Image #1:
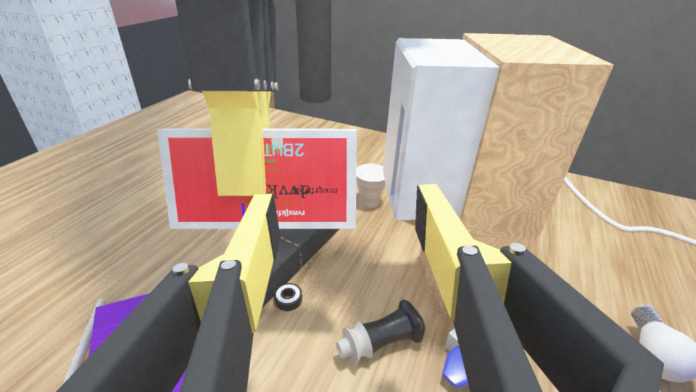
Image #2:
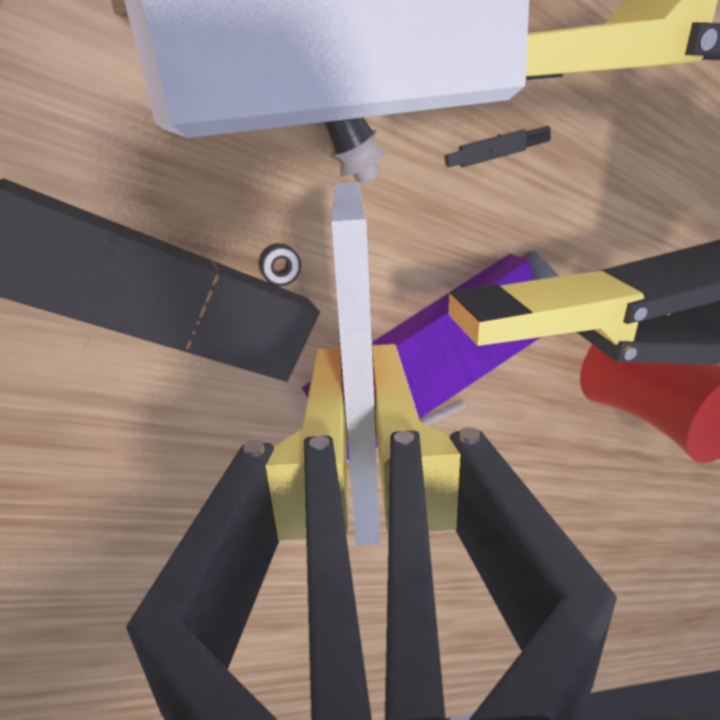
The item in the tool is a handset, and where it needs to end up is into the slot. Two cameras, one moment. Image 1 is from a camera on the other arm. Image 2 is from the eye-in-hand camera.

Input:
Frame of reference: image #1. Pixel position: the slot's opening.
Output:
(396, 157)

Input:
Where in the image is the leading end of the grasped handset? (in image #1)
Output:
(355, 179)

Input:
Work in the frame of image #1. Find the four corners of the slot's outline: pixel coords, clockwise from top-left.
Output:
(401, 102), (404, 110), (392, 205), (390, 194)

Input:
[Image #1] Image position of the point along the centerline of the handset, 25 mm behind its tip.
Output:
(310, 179)

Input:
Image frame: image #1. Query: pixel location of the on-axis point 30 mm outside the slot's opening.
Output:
(341, 156)

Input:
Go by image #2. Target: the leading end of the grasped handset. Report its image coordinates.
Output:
(347, 198)

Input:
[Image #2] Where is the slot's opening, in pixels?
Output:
(343, 111)

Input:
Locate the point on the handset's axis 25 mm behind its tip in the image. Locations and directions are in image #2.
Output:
(352, 285)

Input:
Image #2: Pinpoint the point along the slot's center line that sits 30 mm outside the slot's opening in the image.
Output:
(356, 239)

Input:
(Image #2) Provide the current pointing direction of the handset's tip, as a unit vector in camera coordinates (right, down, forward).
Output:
[-0.05, -0.89, -0.46]

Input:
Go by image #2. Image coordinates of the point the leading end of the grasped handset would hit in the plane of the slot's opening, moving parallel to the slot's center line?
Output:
(338, 110)

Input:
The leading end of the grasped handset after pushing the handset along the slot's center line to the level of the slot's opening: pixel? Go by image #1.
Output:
(395, 179)

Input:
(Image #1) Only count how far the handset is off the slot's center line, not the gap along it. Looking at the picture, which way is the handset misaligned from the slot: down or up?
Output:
Down

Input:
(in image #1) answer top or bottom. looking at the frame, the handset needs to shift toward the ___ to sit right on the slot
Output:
top

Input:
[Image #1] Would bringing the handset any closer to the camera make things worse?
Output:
No

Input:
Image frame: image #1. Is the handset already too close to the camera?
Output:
No

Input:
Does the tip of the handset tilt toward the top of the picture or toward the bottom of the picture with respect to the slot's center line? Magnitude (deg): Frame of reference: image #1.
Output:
0 deg

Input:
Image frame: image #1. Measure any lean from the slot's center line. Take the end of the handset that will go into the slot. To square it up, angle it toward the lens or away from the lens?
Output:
Away from the lens

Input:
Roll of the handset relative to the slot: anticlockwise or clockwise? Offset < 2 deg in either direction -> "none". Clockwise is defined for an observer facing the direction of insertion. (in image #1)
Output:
Anticlockwise

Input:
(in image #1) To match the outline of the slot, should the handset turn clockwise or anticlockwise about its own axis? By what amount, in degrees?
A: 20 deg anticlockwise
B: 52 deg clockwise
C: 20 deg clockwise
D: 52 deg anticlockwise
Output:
C

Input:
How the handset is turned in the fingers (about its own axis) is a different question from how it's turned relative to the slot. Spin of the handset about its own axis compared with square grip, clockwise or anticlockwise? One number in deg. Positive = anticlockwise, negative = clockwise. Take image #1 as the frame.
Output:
0
